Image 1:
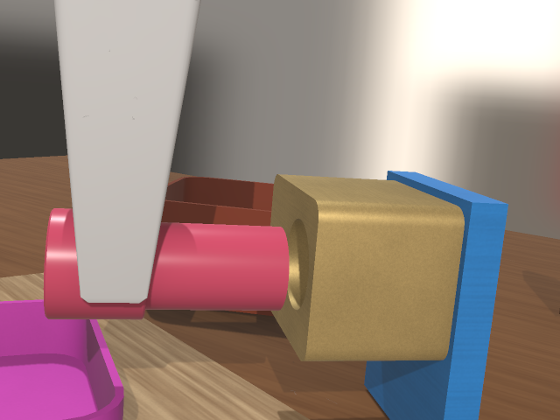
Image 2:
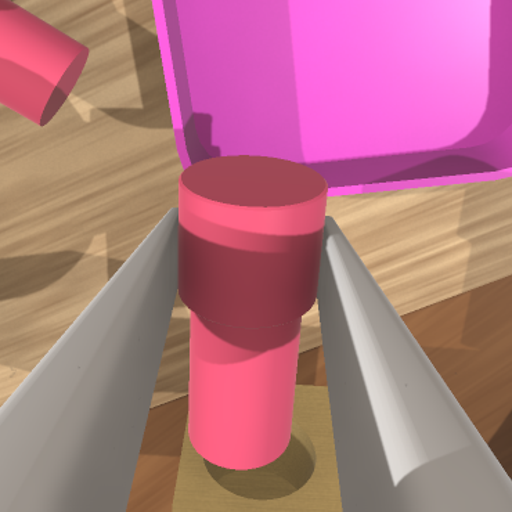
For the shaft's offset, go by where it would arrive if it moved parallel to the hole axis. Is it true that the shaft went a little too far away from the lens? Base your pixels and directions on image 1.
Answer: No

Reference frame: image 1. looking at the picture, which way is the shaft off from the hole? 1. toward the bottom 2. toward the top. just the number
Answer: 1

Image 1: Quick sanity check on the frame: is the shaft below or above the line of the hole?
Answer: Below
